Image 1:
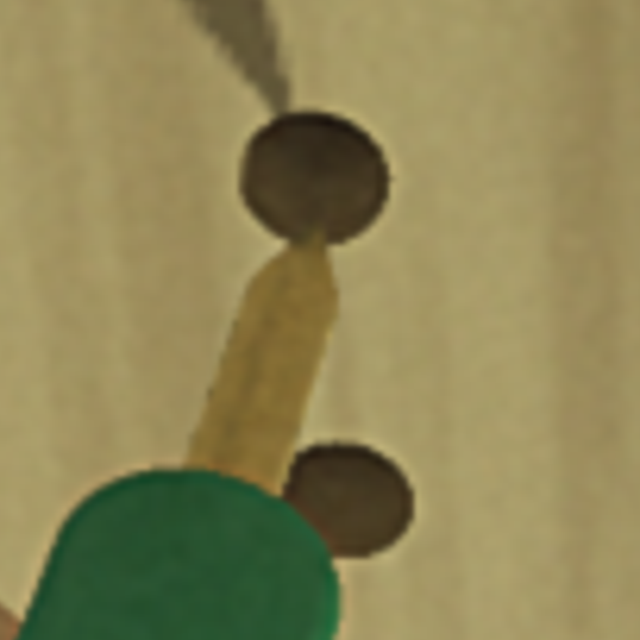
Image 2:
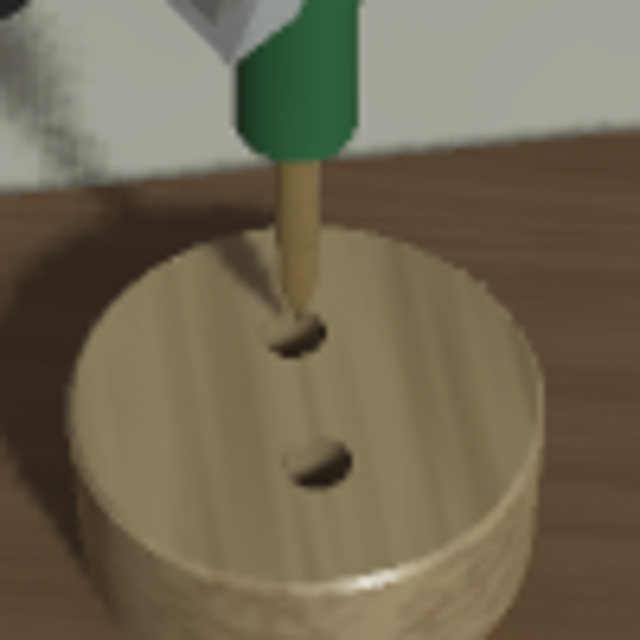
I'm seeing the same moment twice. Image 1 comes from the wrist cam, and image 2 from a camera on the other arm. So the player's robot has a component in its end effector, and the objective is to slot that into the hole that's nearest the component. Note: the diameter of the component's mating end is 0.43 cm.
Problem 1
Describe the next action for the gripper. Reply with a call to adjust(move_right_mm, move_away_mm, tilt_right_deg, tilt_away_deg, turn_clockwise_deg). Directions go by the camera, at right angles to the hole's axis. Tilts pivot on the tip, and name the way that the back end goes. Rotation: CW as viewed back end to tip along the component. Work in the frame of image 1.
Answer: adjust(-0.9, -0.6, 0, 0, 0)
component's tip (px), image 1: (316, 228)
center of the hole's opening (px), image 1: (313, 179)
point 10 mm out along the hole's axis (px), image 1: (274, 292)
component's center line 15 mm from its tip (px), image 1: (256, 406)
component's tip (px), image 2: (298, 320)
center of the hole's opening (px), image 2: (292, 332)
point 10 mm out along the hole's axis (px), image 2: (291, 267)
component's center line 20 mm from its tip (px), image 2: (297, 183)
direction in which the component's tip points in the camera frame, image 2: [-0.02, 0.54, 0.84]
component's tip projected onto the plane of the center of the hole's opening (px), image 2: (298, 338)
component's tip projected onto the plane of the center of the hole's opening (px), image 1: (327, 196)

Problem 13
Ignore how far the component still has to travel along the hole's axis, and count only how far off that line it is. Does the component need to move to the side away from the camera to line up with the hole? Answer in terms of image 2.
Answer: Yes

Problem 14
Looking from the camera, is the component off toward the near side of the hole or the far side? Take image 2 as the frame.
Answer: Near side
